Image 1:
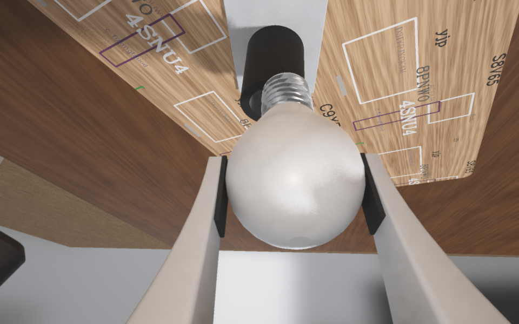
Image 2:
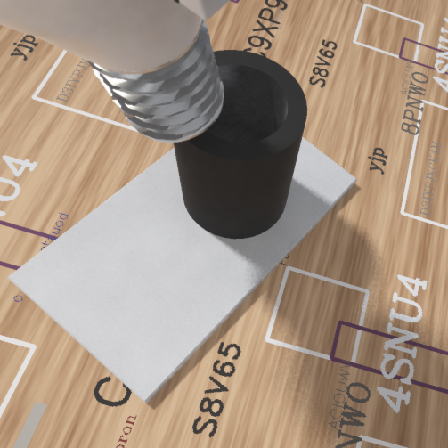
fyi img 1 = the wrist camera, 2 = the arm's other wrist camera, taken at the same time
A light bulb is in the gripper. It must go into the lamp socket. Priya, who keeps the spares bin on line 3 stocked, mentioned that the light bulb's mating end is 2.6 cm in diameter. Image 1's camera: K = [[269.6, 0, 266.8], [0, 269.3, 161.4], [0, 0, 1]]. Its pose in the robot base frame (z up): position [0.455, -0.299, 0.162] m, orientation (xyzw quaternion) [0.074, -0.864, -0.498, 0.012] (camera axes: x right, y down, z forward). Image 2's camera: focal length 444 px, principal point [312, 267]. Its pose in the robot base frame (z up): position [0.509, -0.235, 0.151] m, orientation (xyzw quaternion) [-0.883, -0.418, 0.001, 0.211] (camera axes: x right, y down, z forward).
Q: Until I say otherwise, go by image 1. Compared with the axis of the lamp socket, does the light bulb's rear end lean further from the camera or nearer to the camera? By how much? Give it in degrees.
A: 11° nearer
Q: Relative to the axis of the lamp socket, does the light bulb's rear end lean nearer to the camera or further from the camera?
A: Nearer
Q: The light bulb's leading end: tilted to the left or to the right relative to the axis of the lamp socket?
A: Left
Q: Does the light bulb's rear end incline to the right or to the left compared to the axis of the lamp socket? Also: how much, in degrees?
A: 4° right
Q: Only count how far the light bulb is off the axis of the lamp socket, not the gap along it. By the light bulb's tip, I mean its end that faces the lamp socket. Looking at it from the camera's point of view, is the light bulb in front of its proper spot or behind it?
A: front
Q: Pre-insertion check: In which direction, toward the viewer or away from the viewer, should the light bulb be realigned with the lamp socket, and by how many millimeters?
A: Away from the viewer, 15.9 mm
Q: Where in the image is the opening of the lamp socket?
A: [272, 104]
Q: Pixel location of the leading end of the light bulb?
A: [285, 93]
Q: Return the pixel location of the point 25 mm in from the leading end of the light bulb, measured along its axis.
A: [288, 124]
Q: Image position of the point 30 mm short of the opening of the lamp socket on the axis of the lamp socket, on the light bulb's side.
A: [270, 146]
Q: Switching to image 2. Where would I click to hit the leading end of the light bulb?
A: [175, 100]
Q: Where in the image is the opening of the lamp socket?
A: [239, 102]
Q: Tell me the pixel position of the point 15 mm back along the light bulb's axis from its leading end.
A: [155, 57]
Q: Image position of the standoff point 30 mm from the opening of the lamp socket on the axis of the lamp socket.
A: [242, 3]
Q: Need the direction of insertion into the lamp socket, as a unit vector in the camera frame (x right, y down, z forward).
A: [-0.18, 0.37, 0.91]
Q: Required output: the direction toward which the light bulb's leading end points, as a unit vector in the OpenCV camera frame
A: [0.00, 0.28, 0.96]
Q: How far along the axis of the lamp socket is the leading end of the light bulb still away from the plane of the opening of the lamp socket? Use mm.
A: 6.1 mm
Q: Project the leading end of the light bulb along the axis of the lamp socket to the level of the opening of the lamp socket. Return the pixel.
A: [177, 116]
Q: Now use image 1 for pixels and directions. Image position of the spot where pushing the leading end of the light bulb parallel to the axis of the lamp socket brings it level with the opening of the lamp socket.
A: [285, 84]
